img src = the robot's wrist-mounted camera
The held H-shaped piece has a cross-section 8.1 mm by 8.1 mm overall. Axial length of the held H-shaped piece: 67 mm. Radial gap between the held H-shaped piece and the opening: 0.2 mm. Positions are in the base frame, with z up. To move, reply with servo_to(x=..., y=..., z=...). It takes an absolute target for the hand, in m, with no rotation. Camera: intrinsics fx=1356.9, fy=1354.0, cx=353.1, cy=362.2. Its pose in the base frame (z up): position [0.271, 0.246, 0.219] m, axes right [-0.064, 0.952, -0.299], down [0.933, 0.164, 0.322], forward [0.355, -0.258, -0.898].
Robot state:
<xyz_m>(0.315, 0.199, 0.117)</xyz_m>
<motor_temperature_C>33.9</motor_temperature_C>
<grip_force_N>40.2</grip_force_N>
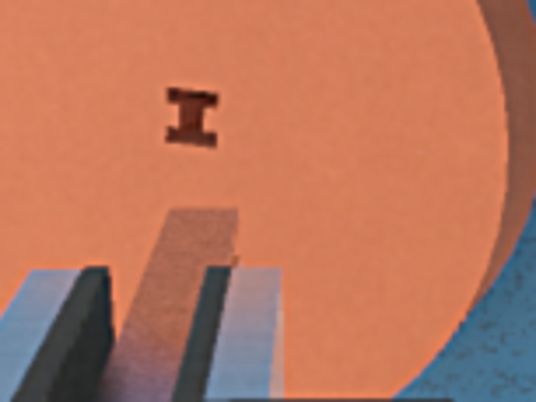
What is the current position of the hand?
(0.315, 0.199, 0.117)

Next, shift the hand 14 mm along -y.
servo_to(x=0.315, y=0.185, z=0.117)
